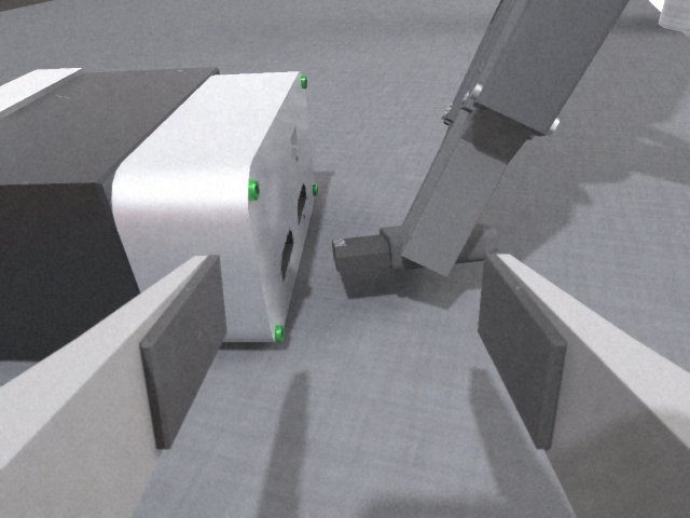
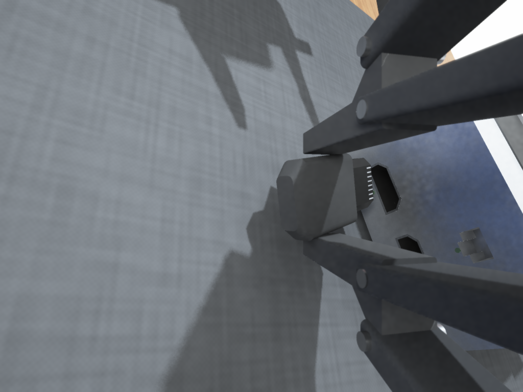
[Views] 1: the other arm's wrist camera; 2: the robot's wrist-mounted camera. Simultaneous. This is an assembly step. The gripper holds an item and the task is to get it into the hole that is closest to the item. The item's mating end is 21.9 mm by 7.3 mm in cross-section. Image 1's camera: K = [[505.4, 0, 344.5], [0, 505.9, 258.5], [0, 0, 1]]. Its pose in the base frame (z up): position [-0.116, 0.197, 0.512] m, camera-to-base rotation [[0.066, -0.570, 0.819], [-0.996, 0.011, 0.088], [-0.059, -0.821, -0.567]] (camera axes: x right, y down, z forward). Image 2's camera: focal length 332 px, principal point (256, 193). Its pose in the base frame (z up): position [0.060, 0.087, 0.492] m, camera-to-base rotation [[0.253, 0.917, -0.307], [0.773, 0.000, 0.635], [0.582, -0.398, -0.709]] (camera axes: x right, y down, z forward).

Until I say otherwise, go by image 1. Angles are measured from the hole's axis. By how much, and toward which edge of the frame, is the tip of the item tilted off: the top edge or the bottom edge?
6° toward the bottom edge

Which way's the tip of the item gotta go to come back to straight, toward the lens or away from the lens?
Away

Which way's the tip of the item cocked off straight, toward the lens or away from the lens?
Toward

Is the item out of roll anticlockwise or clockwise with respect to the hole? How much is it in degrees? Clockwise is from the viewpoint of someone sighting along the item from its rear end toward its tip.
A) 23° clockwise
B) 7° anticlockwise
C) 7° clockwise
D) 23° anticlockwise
A

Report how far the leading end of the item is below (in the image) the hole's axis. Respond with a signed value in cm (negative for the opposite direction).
0.09

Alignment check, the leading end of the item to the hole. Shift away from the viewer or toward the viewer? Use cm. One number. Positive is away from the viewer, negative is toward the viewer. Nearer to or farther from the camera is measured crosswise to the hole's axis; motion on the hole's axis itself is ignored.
0.15

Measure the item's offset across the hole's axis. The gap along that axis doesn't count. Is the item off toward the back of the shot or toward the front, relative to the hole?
Toward the front
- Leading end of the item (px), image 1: (334, 254)
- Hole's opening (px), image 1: (287, 252)
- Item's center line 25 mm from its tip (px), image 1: (408, 245)
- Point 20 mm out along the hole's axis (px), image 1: (346, 251)
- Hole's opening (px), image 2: (385, 186)
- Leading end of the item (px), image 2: (364, 182)
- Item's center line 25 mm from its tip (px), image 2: (332, 191)
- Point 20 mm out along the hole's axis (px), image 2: (360, 186)
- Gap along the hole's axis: 1.61 cm
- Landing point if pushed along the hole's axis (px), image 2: (383, 183)
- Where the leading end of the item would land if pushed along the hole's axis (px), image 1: (286, 254)
